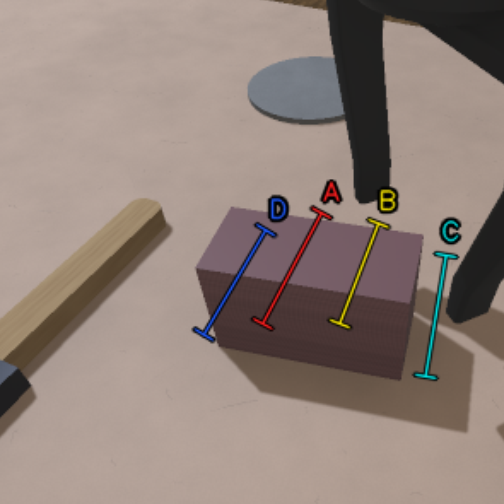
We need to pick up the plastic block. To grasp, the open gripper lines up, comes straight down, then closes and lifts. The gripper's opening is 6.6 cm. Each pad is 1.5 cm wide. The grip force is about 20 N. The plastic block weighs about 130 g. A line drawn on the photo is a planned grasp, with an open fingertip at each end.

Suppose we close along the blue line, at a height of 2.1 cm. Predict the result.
It's held firmly, and lifts cleanly.
